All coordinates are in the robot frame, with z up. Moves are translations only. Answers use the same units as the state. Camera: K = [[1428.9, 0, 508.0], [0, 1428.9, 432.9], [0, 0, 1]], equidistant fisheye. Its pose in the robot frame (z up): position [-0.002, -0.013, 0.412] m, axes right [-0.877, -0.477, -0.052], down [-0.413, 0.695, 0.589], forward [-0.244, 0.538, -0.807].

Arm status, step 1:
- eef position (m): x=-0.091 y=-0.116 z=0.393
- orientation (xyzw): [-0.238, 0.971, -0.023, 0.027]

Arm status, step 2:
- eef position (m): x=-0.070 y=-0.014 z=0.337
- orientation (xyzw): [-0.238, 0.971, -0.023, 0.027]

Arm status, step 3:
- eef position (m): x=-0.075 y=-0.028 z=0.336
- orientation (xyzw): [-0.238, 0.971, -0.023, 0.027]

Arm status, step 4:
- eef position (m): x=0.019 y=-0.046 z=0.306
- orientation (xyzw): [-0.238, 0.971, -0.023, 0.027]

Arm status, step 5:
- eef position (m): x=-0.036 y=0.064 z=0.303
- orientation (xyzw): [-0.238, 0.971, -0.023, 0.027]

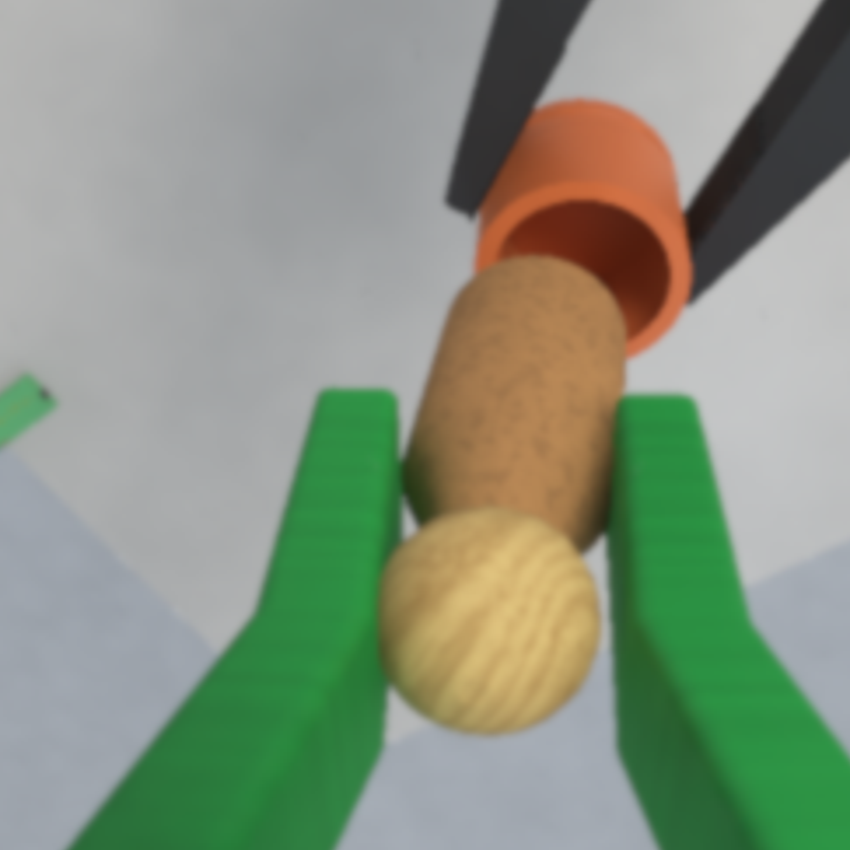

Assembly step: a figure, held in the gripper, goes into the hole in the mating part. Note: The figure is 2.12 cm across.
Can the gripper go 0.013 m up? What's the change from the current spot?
x=0.000 y=0.000 z=0.013

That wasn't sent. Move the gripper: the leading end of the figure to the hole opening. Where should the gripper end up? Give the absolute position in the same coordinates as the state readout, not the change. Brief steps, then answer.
Now at x=-0.036 y=0.064 z=0.303
Move by x=-0.003 y=-0.005 z=-0.009
x: -0.036 - 0.003 = -0.039
y: 0.064 - 0.005 = 0.059
z: 0.303 - 0.009 = 0.294
Answer: x=-0.039 y=0.059 z=0.294

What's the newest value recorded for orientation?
[-0.238, 0.971, -0.023, 0.027]
